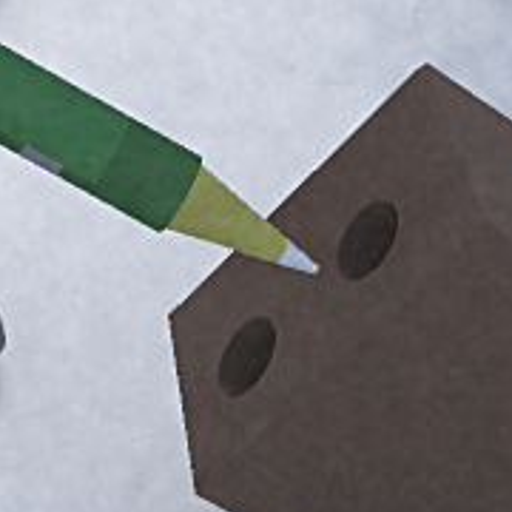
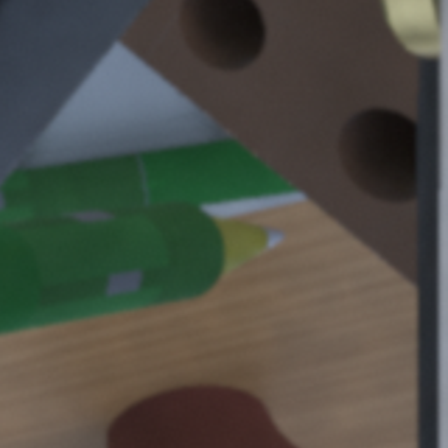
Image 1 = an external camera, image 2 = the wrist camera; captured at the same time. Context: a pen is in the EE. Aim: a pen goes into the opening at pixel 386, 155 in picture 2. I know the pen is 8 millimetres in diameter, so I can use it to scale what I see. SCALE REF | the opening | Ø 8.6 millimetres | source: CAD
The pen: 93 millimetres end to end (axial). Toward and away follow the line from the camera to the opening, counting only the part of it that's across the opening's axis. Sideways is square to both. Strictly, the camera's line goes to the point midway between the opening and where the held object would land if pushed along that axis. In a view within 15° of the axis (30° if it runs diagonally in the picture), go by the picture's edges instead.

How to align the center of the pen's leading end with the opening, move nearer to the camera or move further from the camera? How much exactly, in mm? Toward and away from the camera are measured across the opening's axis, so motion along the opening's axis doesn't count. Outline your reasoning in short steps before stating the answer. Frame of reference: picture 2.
Picture 2: leading end at x=279, y=235, opening at x=386, y=155
Picture 1: leading end at x=316, y=270, opening at x=367, y=240
Let g be the gap along the axis, d the offset away from picture 2's camera, and s the offset downward in picture 2
s ≈ 0.3 mm
In picture 2 it looks 10.7 mm out along the axis: 0.6 g + 0.8 d = 10.7
In picture 1 it looks 2.6 mm out along the axis: 0.84 g - 0.42 d - 0.34 s = 2.6
Solving: g = 7.2 mm, d = 8.0 mm
Answer: 8.0 mm nearer
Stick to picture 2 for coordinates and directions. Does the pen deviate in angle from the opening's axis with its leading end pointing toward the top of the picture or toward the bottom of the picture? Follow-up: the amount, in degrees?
14 degrees down
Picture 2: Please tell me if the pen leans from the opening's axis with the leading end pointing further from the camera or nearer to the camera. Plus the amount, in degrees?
13 degrees further
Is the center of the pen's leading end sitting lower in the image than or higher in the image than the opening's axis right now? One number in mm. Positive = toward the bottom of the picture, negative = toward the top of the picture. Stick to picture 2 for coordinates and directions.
0.3
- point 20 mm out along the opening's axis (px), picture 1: x=212, y=144
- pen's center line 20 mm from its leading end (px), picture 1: x=129, y=166
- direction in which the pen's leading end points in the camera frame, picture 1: [0.85, 0.50, 0.13]
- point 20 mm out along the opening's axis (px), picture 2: x=251, y=250
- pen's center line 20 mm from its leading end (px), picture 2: x=141, y=256
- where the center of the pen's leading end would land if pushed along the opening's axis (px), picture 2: x=325, y=203
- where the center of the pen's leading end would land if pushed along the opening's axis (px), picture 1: x=371, y=303
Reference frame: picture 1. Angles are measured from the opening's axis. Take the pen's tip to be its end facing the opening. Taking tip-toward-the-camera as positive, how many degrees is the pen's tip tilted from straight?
19 degrees
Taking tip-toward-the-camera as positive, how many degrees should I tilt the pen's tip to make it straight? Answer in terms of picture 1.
-19 degrees
